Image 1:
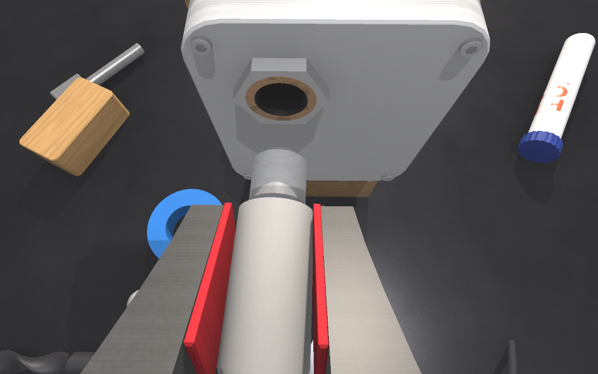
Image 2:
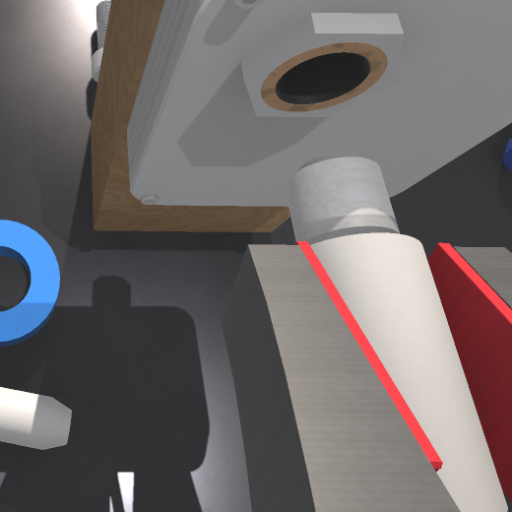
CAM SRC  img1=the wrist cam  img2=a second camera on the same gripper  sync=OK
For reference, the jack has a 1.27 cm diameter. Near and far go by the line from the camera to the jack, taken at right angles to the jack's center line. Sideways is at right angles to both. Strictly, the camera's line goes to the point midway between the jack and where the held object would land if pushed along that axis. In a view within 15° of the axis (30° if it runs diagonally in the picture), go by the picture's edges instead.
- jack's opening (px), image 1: [281, 100]
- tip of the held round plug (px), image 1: [280, 157]
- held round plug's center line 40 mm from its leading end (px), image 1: [265, 350]
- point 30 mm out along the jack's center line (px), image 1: [276, 223]
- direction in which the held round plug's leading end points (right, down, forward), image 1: [0.04, -0.89, 0.46]
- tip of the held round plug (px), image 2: [328, 169]
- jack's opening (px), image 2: [321, 80]
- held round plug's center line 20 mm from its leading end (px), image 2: [361, 301]
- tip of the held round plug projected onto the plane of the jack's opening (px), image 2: [311, 93]
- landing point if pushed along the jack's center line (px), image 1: [282, 108]
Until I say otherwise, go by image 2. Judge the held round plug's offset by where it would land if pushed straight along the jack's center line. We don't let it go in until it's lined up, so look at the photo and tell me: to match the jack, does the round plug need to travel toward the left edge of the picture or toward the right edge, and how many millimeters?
Toward the right edge, 1.6 mm
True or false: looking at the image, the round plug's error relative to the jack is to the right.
False
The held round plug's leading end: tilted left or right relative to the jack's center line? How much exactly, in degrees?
left, 1 deg
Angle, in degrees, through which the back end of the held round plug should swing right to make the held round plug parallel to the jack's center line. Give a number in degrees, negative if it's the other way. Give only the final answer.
-1
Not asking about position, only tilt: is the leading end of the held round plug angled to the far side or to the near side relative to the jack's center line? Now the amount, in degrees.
far side, 6 deg
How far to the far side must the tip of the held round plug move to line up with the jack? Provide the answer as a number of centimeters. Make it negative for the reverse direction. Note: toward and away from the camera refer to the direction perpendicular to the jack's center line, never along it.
-0.28
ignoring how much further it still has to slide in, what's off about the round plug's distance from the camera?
it's too far
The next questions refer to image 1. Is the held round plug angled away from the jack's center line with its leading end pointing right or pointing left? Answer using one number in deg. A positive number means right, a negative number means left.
2
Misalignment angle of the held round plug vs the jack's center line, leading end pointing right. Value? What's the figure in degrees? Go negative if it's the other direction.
2
